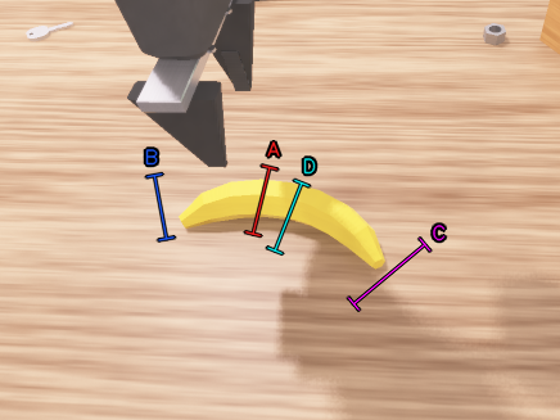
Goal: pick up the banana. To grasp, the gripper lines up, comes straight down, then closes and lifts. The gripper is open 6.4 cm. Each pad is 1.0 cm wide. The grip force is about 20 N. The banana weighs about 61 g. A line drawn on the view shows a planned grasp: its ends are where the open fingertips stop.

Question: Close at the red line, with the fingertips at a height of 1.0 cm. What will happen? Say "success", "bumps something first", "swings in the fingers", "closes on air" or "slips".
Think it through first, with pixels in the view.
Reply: Open fingertips: (253, 233) and (269, 167)
Way in: clear.
The fingers overlap it by 1.5 cm from their tips.
Width at the pads: 2.8 cm
Once gripped, the pads press on it head-on.
Weight: about 61 g
Center of mass: (287, 210), 2.2 cm horizontally from the middle of where it's gripped
The pads can hold that.
Answer: success
